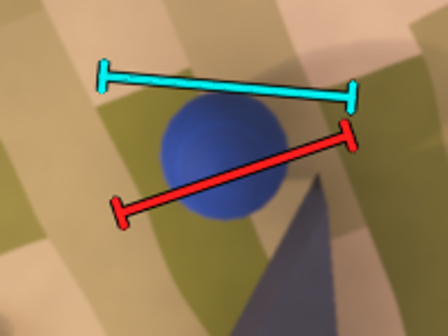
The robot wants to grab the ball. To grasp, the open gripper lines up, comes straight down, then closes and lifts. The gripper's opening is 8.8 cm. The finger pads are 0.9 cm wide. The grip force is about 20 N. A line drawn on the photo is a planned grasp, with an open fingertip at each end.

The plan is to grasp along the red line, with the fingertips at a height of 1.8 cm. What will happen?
It's held firmly, and lifts cleanly.
